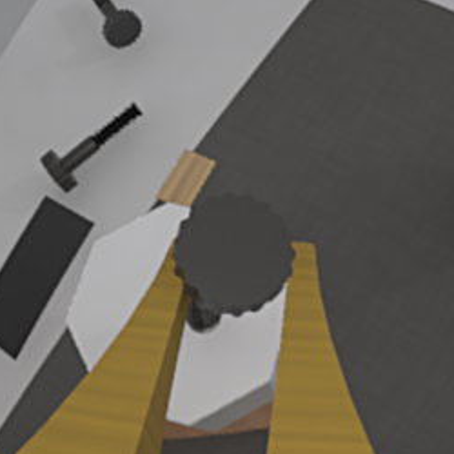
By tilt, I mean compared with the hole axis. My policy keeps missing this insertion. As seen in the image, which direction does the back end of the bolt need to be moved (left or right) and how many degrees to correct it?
Left, 14 degrees
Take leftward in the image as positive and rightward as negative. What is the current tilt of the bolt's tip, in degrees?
14°
